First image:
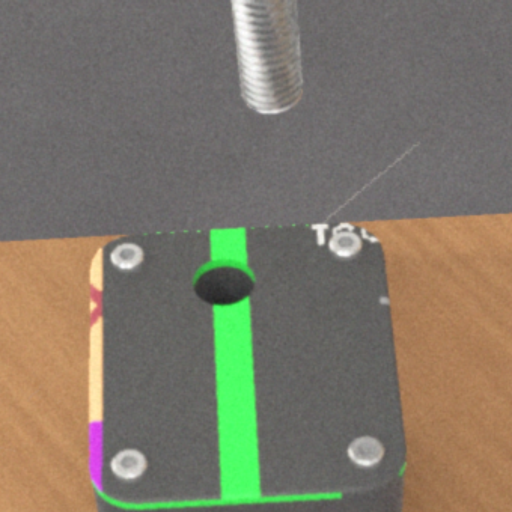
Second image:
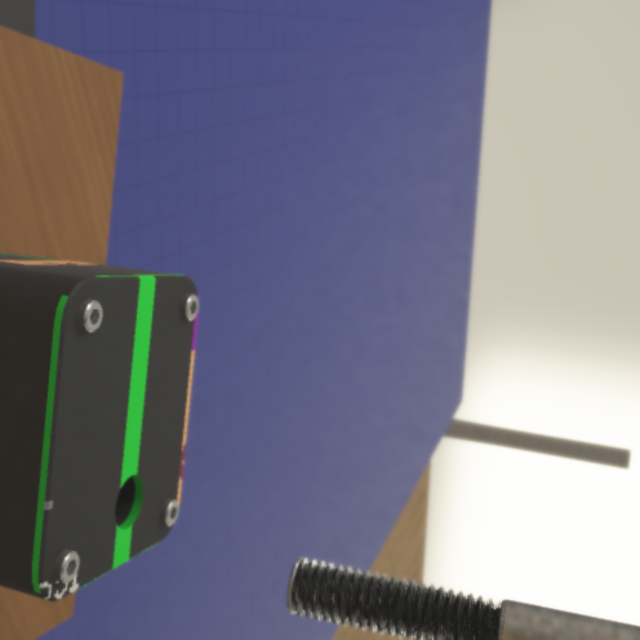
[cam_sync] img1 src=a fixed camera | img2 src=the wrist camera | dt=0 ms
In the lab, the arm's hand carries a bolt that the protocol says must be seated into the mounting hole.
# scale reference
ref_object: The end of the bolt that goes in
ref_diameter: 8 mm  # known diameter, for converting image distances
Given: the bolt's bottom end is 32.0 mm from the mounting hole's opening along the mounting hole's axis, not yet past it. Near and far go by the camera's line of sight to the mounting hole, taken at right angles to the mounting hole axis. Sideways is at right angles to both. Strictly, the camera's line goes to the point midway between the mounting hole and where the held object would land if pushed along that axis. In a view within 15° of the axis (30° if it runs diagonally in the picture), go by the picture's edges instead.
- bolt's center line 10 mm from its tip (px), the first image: [266, 34]
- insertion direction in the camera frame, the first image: [0.03, 0.54, 0.84]
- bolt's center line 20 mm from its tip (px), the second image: [437, 615]
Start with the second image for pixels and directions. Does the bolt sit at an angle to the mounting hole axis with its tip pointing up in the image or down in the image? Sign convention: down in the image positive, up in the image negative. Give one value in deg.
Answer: 2.3
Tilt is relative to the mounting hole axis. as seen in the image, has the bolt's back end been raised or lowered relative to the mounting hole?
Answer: it's been raised.
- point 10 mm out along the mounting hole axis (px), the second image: [184, 515]
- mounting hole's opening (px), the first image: [223, 282]
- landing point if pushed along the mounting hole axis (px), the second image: [101, 534]
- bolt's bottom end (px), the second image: [295, 584]
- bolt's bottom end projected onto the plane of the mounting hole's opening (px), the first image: [277, 262]
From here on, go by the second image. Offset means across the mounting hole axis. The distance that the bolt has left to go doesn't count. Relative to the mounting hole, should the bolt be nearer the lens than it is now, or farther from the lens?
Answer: Farther
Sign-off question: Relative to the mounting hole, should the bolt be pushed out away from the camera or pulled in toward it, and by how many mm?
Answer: Out away from the camera, 6.2 mm
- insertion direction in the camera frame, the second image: [-0.92, -0.11, 0.39]
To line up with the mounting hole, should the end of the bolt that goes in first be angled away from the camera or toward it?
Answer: away
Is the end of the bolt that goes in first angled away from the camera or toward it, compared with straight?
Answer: toward
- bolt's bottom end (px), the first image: [272, 93]
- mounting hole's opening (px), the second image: [129, 501]
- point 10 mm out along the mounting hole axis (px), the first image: [220, 233]
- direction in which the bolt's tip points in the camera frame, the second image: [-0.93, -0.08, 0.35]
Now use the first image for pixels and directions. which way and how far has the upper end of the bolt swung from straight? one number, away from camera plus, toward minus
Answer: -1.5°
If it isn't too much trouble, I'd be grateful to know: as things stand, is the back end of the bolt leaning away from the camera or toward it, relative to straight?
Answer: Toward
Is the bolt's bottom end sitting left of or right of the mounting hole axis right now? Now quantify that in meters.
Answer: 0.0078 m right
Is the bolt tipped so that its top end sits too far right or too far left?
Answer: left
